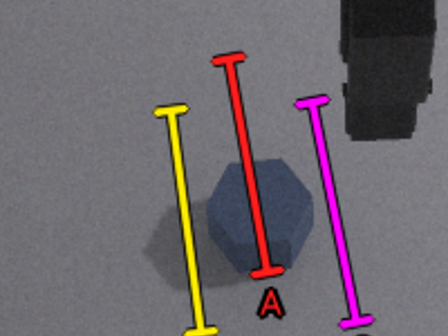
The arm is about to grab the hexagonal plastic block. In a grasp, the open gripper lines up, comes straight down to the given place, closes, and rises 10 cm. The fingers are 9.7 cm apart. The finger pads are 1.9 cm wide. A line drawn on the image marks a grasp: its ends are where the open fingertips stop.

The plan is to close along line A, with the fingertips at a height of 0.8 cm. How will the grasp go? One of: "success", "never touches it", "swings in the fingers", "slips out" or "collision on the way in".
success
